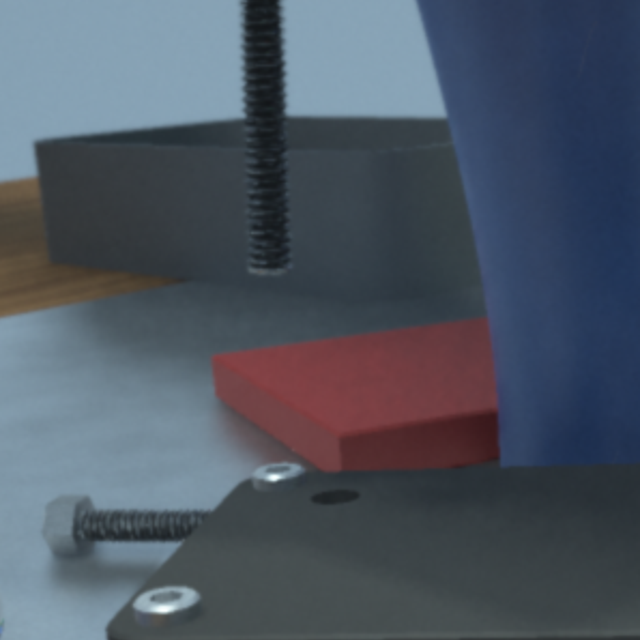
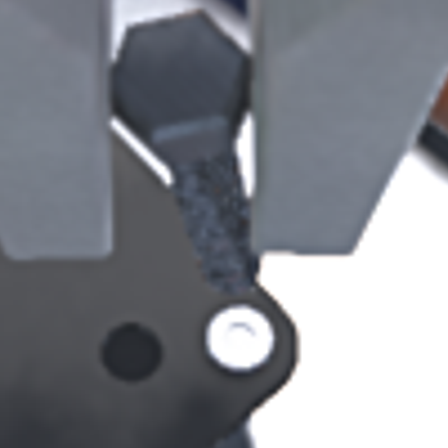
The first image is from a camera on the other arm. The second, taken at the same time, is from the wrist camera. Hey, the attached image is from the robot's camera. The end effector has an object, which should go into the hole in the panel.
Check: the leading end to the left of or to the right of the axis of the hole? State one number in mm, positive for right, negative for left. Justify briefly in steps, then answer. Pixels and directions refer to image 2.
Leading end at (233, 265), hole at (131, 352)
Gap along the axis ≈ 24.6 mm
Pushed straight in, it lands at (226, 351)
Its miss has a component of 94.3 px right
Scale that way ≈ 11.46 px/mm
Offset = 94.3 / 11.46 = 8.2 mm
Final answer: +8.2
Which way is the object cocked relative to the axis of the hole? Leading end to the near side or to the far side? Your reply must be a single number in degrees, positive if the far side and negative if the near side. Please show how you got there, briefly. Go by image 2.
Leading end at (233, 265)
30 mm back along its center line: (190, 118)
If it were straight, that would be at (245, 116)
The difference has a component of 1.3 px to the near side
At about 14.71 px/mm, that's 1.3 / 14.71 = 0.1 mm
Its back end leans asin(0.1 / 30) = 0° that way
Final answer: 0
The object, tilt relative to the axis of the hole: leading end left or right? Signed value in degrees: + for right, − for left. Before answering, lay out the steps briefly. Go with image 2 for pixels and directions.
Leading end at (233, 265)
30 mm back along its center line: (190, 118)
If it were straight, that would be at (245, 116)
The difference has a component of 54.4 px left
At about 16.42 px/mm, that's 54.4 / 16.42 = 3.3 mm
Its back end leans asin(3.3 / 30) = 6° that way, so its leading end points right
Final answer: +6
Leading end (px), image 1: (270, 269)
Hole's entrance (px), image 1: (335, 497)
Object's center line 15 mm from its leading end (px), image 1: (265, 131)
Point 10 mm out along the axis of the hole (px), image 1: (327, 409)
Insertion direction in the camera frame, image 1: [0.05, 0.96, 0.28]
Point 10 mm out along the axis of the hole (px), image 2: (128, 320)
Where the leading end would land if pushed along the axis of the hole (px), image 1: (291, 484)
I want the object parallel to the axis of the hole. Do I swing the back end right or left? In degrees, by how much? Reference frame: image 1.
4 degrees left
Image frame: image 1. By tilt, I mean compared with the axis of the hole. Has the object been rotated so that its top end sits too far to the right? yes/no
yes
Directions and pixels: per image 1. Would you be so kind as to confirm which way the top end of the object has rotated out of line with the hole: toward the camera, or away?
Toward
